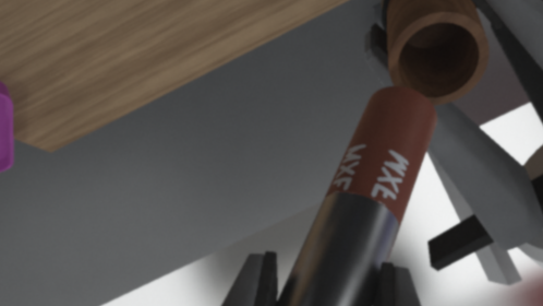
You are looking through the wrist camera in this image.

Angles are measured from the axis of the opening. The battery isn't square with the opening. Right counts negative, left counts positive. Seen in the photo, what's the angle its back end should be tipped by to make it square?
-19°
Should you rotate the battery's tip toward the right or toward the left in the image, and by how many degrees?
Toward the left, 19°
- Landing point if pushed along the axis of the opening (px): (401, 104)
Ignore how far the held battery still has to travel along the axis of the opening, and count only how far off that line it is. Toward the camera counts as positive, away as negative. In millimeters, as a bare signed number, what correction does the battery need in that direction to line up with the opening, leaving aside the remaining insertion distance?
9.7
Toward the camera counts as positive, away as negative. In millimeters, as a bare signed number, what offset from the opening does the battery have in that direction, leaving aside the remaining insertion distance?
-9.7
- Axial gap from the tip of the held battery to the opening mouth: 4.2 mm
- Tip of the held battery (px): (401, 113)
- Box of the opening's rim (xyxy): [398, 22, 479, 97]
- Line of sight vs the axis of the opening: 28 deg
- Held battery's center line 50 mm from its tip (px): (333, 281)
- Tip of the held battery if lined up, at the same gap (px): (439, 70)
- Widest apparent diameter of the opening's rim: 84 px
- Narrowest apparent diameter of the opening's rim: 71 px
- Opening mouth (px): (437, 62)
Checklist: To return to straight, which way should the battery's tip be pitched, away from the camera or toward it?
The tip should be pitched 9° away from the camera.
